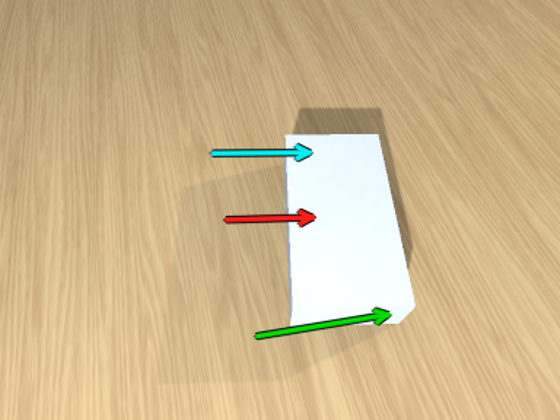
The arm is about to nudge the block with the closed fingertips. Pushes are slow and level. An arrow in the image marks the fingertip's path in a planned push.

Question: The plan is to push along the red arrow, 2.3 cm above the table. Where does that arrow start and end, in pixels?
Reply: From (226, 219) to (312, 217)

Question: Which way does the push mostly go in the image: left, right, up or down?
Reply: right

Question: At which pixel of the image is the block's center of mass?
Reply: (337, 222)

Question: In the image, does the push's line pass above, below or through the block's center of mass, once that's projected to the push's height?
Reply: Through it

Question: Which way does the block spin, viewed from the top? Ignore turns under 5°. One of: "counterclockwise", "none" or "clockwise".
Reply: none
